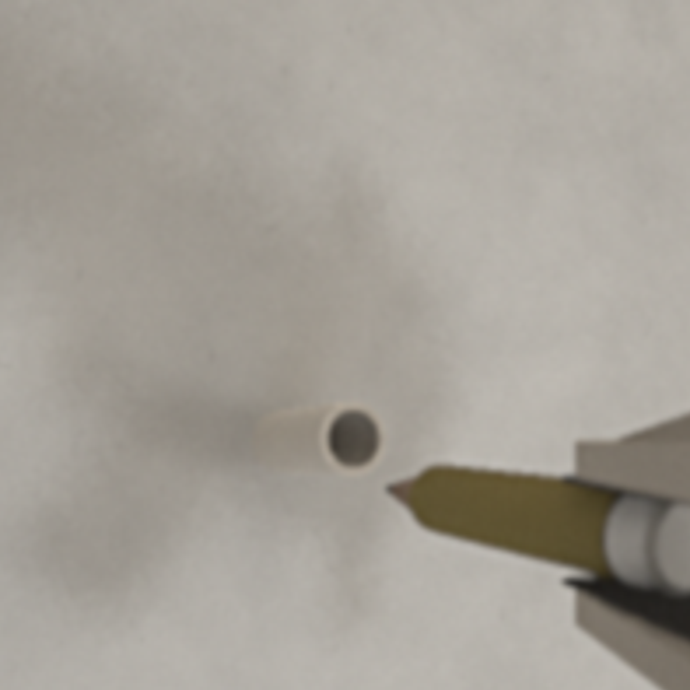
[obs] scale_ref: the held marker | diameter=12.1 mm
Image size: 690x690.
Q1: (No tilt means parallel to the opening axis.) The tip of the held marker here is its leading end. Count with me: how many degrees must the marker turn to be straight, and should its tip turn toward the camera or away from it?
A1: 7.0 degrees, toward the camera.
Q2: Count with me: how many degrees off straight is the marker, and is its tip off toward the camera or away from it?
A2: 7.0 degrees, away from the camera.
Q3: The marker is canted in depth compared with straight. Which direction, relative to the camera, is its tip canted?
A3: Away from the camera
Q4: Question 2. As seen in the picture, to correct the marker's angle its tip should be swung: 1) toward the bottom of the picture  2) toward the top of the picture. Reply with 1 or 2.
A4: 1
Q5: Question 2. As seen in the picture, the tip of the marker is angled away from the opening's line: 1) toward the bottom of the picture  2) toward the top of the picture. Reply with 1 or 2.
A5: 2
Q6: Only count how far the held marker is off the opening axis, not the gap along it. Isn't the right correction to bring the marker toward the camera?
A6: No
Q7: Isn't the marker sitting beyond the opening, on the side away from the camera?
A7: No
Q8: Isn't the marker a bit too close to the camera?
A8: Yes
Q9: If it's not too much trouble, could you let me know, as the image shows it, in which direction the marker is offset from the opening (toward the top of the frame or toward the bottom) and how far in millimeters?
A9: Toward the bottom of the frame, 10.2 mm
